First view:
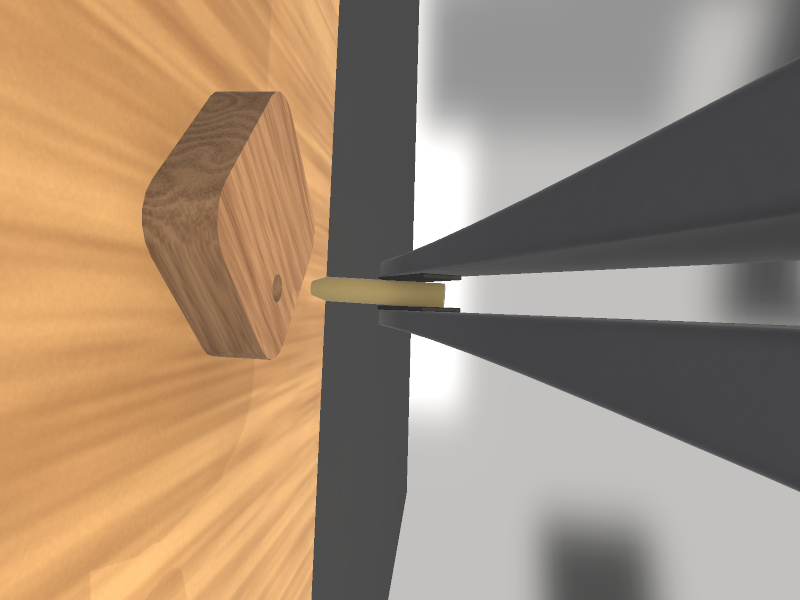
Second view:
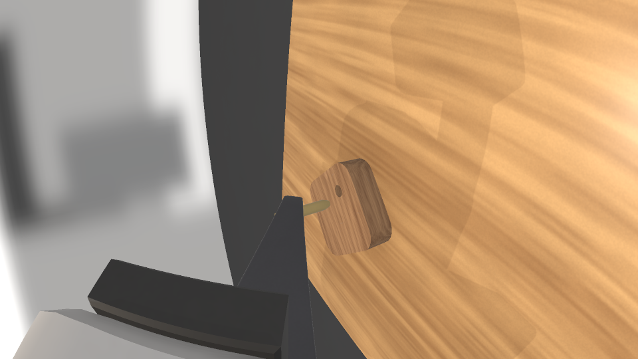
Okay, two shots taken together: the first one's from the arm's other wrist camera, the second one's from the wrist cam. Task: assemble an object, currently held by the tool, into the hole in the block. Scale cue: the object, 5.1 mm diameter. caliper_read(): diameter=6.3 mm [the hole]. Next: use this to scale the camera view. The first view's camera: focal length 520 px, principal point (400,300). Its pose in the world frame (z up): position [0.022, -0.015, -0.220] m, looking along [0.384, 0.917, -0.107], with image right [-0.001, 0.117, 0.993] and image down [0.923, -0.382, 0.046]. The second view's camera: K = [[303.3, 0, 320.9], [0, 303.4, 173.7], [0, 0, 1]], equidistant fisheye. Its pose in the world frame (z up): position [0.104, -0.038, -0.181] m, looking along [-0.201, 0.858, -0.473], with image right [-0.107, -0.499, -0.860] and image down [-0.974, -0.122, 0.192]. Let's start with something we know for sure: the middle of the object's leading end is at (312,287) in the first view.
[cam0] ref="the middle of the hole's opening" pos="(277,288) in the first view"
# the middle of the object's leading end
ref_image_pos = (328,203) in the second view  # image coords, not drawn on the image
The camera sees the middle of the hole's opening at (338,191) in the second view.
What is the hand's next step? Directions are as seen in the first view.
Swing the object's rear end 3° away from the viewer, pivoting on its tip. Move the object 6.6 mm away from the viewer. Then guide it straight in.
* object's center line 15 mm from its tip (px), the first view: (383,292)
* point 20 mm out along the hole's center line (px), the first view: (365,292)
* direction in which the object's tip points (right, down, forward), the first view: [-0.99, -0.06, 0.15]
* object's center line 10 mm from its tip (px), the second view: (310,208)
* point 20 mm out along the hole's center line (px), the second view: (303,200)
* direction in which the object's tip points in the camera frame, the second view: [0.84, -0.20, 0.51]
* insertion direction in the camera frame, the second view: [0.86, -0.19, 0.47]
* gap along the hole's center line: 9.9 mm
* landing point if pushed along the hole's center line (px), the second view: (345,198)
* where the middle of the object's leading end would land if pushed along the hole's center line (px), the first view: (266,285)
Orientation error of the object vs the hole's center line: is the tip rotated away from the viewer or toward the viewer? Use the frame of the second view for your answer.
away
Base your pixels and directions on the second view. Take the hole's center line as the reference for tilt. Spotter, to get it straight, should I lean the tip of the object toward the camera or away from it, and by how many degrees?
Toward the camera, 3°
